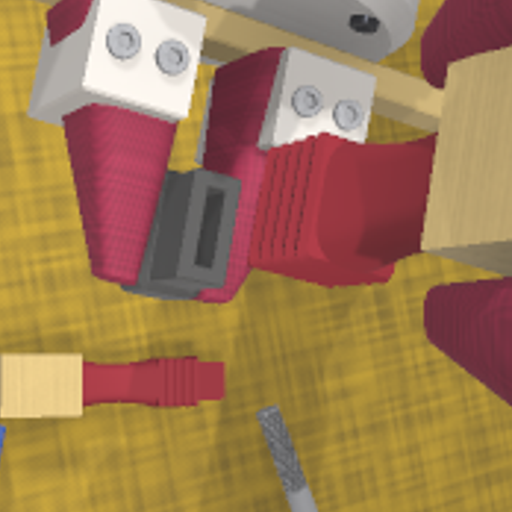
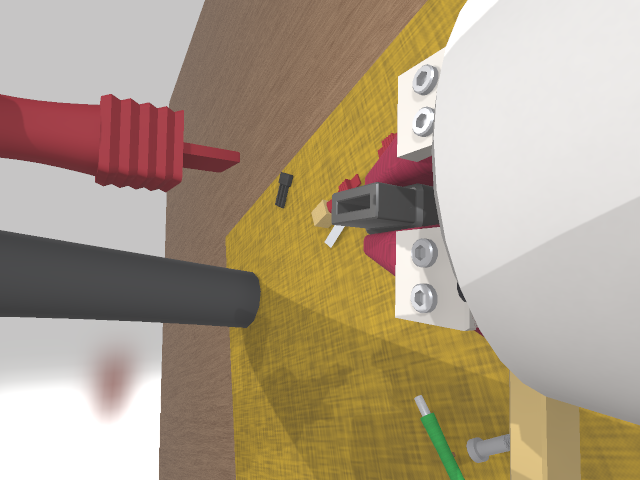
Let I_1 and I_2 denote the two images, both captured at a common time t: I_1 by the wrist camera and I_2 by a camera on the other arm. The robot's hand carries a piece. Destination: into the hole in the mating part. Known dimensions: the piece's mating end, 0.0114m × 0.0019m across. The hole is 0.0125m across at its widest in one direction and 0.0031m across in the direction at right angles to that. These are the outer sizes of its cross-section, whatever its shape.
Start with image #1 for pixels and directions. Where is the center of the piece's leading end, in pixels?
[259, 226]
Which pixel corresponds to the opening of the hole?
[211, 227]
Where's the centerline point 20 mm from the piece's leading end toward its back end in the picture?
[344, 210]
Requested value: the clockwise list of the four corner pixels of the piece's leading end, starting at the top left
[260, 184], [272, 187], [258, 268], [246, 264]
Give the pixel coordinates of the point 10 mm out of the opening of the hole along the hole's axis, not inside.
[238, 222]
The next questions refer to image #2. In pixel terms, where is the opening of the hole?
[352, 204]
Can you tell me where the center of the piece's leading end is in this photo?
[230, 163]
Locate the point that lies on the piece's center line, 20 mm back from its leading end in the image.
[119, 145]
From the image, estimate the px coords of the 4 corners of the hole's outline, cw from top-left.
[336, 202], [369, 194], [369, 207], [336, 213]
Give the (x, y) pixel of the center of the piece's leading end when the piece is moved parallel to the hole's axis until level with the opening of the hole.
[343, 184]
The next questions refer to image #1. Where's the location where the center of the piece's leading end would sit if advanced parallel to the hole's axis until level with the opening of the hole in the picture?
[173, 241]
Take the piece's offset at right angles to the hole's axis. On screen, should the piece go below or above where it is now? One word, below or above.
above
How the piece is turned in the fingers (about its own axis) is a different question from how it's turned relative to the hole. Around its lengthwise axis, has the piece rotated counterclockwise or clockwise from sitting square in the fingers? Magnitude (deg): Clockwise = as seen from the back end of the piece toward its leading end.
11.3° clockwise
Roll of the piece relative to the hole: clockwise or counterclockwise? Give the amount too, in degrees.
1.1° clockwise
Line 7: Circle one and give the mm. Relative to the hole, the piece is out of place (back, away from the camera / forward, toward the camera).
Forward, toward the camera, 7 mm
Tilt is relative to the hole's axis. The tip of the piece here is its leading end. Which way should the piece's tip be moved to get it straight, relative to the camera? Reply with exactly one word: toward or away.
away
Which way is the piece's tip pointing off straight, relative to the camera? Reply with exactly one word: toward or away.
toward
